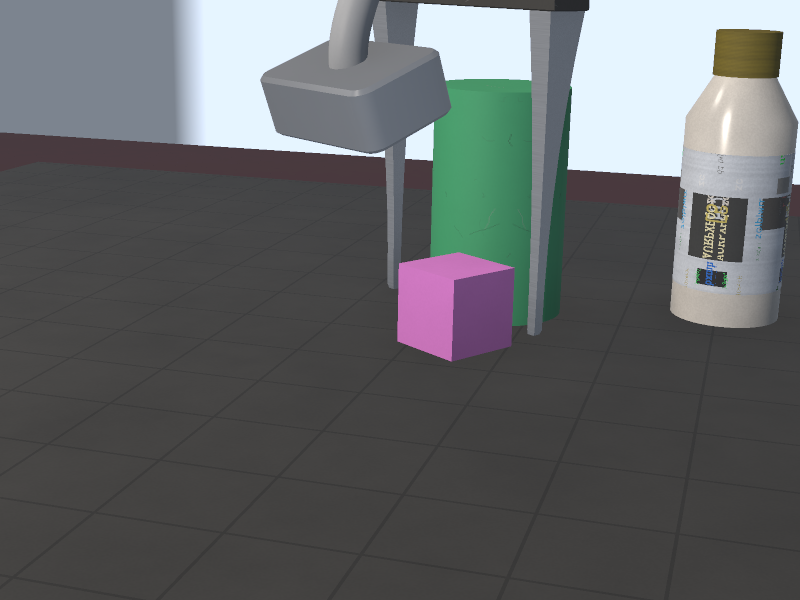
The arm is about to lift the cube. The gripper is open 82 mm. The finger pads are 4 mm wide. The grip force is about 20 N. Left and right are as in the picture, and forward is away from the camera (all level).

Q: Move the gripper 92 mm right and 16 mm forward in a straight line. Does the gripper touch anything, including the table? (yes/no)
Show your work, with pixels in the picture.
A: Path of the gripper's tip: (459, 309) to (673, 303)
Height above the table: 14 mm to 14 mm
After 18 mm, a finger hits the cylinder at (450, 88).
Answer: yes
